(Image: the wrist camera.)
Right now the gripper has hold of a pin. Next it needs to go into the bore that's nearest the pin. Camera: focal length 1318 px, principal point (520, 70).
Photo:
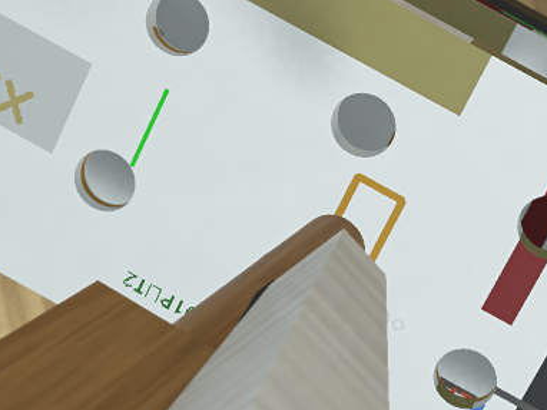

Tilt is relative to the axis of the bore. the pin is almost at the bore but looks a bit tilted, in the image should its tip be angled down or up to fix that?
its tip should be angled up.
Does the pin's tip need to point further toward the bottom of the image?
No
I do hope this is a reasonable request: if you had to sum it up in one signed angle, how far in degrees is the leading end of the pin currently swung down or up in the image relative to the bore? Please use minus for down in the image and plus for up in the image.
-1.8°
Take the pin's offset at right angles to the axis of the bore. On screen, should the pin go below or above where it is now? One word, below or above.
above
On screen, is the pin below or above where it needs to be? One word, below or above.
below
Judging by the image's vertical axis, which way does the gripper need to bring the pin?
Up
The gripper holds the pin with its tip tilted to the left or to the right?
The tip is tilted to the right.
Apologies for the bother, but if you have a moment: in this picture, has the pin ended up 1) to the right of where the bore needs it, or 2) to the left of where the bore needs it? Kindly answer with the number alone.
1
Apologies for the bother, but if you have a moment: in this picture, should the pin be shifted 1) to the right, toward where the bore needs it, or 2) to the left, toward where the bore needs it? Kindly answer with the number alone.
2
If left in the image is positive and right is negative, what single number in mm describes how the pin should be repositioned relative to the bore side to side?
+2.6 mm
